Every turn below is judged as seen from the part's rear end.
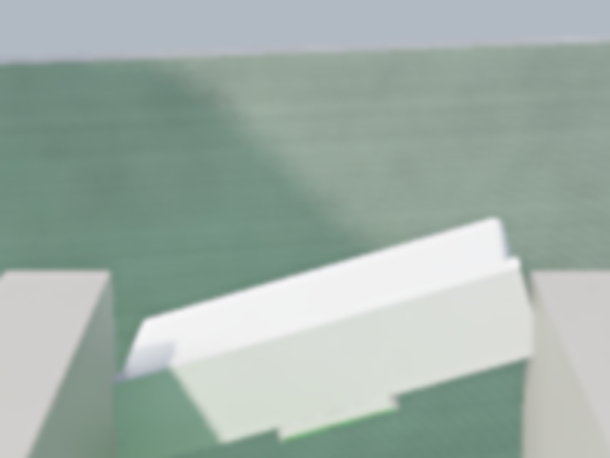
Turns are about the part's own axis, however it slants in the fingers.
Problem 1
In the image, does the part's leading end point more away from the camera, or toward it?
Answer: Away

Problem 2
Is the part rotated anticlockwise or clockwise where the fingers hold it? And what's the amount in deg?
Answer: Anticlockwise, 17.6 degrees
